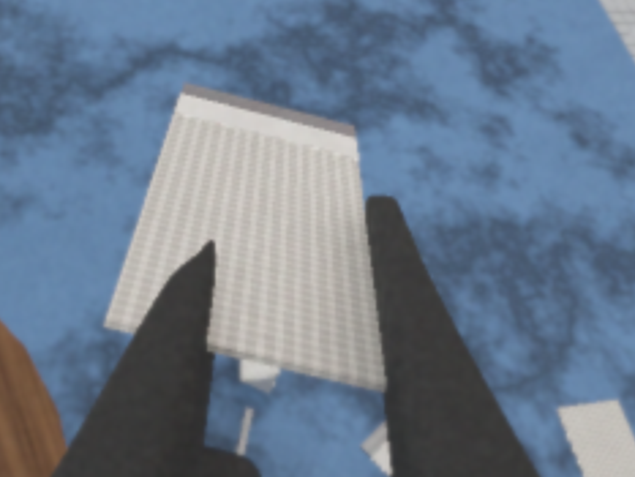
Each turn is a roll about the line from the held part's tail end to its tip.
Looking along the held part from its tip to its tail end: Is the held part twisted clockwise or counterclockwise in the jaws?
Counterclockwise
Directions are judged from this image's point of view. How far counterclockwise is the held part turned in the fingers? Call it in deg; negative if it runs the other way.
-15
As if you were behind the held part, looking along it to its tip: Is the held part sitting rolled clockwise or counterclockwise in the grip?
Clockwise
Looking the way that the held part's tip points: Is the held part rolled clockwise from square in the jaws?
Yes
